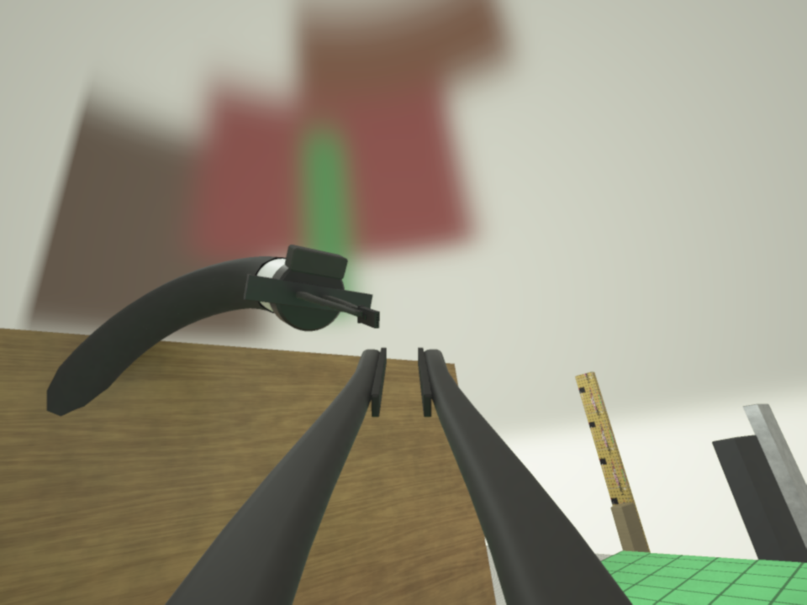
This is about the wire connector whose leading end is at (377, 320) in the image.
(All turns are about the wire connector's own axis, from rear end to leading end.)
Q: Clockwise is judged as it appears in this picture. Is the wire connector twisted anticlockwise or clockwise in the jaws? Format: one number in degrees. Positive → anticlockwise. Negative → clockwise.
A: 10.3
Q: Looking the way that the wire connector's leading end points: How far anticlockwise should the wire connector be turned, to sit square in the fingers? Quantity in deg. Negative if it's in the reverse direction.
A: 10.3
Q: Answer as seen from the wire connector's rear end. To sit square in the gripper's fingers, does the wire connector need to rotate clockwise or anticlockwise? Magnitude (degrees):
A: 10.3 degrees anticlockwise
